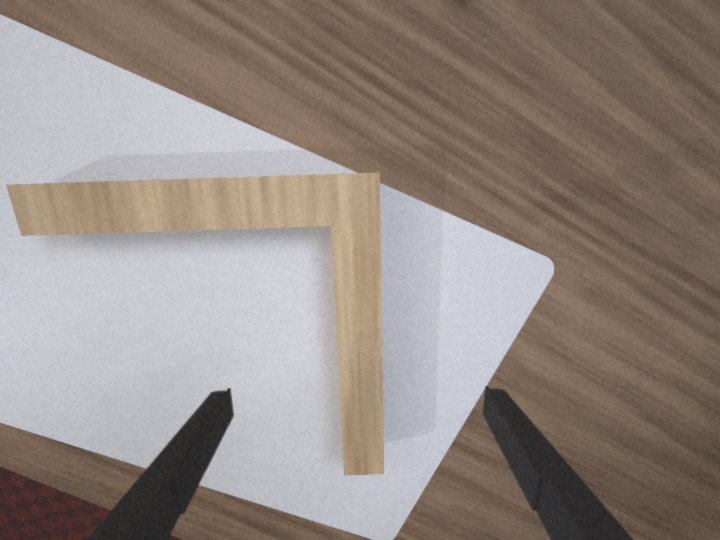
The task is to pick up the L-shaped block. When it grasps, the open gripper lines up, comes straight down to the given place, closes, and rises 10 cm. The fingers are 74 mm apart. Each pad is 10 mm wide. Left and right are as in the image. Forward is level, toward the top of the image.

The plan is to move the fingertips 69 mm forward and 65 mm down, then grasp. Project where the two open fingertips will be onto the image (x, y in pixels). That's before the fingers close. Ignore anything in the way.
[270, 161] and [445, 161]

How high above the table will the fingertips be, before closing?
14 mm

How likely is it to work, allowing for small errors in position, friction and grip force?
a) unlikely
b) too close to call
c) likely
a
